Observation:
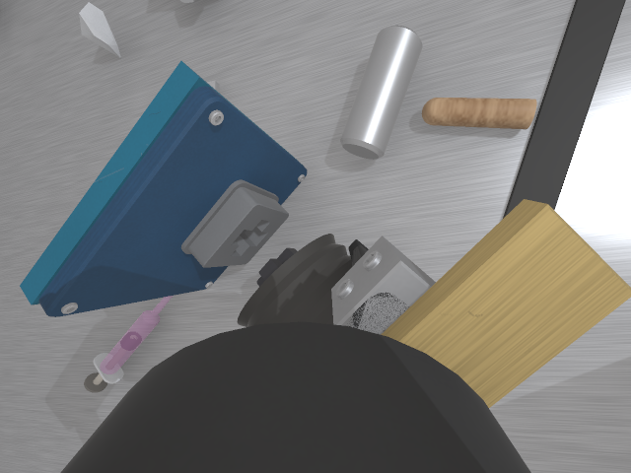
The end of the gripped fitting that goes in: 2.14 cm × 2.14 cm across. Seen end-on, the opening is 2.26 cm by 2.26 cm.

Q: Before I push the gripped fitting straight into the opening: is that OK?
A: Yes. It's lined up and straight, so push it straight in.
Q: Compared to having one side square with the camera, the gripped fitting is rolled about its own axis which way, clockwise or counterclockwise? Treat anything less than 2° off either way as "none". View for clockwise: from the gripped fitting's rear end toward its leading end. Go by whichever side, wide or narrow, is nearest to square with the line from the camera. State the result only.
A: Counterclockwise
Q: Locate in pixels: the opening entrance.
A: (250, 238)
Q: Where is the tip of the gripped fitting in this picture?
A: (275, 264)
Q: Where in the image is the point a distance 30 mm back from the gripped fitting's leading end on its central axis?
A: (321, 314)
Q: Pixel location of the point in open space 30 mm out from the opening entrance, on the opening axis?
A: (294, 285)
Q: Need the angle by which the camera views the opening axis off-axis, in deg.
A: 67°
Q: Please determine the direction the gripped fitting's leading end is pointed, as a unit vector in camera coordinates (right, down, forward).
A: [-0.69, -0.68, 0.26]
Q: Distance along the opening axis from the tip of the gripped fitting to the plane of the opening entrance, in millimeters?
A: 16.8 mm
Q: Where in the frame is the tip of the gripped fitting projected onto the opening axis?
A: (274, 264)
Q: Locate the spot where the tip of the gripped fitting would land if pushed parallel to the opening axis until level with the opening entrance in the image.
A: (251, 238)
